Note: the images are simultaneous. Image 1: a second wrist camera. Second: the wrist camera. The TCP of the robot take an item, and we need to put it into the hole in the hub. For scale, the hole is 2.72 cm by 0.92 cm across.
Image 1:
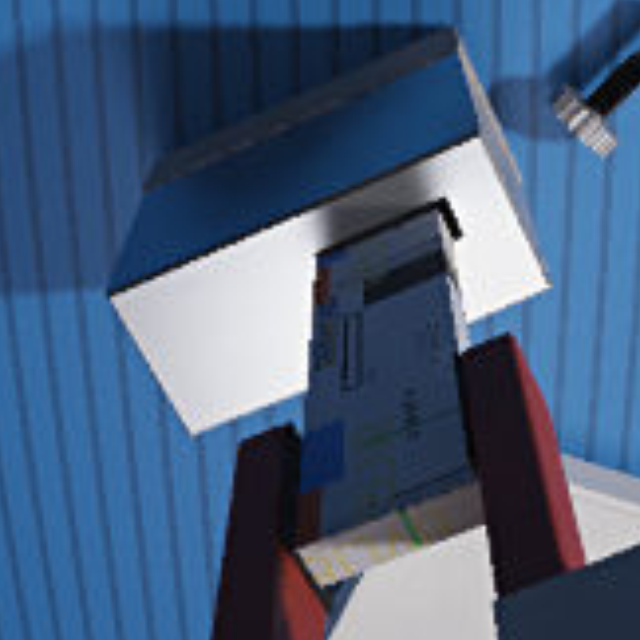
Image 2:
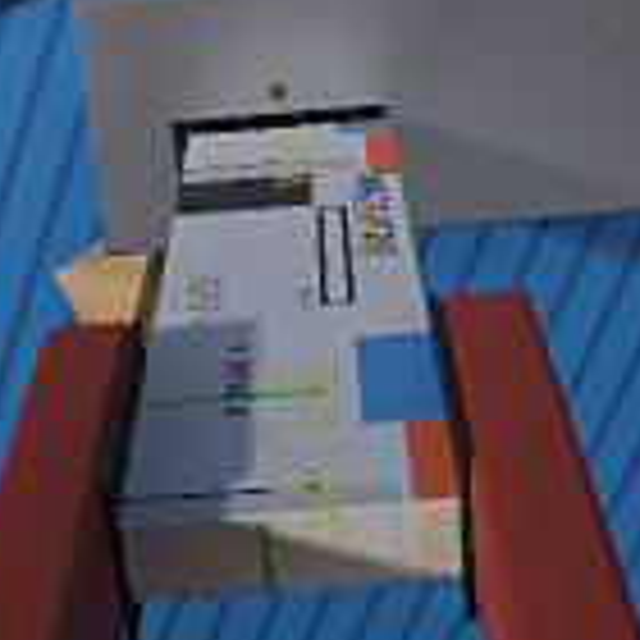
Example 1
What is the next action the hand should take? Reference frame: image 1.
Shift the item 1 mm to the right. Then push it straight in.
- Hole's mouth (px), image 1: [389, 245]
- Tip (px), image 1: [383, 251]
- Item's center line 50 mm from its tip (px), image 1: [389, 385]
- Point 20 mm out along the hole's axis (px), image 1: [391, 291]
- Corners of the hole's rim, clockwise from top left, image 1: [311, 253], [446, 194], [466, 237], [333, 294]
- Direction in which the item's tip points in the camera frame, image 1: [-0.01, -0.30, 0.95]
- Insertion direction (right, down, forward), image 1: [-0.01, -0.30, 0.96]
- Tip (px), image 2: [291, 153]
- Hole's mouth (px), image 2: [282, 147]
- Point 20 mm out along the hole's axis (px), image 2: [281, 205]
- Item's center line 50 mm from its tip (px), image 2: [291, 325]
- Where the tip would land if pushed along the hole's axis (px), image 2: [291, 148]
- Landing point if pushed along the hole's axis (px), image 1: [383, 247]
